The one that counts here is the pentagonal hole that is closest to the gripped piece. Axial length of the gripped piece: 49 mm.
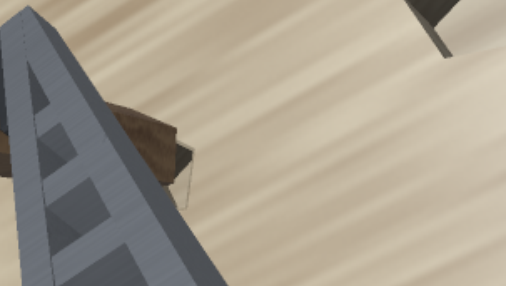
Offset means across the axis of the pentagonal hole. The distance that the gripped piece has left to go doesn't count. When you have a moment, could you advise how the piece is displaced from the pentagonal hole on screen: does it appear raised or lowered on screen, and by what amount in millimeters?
Raised, 2 mm

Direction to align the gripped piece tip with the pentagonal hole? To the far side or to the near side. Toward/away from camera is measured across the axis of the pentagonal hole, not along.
Far side

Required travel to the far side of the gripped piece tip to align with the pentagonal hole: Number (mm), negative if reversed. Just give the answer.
1

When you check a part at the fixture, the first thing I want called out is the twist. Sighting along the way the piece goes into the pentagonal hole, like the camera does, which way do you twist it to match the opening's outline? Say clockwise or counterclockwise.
clockwise

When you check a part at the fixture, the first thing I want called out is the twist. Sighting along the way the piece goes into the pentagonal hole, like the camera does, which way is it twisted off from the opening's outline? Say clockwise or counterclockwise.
counterclockwise

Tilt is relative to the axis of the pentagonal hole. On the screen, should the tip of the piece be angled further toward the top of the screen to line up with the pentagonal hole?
No

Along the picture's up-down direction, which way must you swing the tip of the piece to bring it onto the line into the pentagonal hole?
Downward
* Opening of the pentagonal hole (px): (152, 172)
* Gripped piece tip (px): (142, 152)
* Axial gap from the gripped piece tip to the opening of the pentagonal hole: 7 mm
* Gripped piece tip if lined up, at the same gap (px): (128, 163)
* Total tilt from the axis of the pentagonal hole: 4°
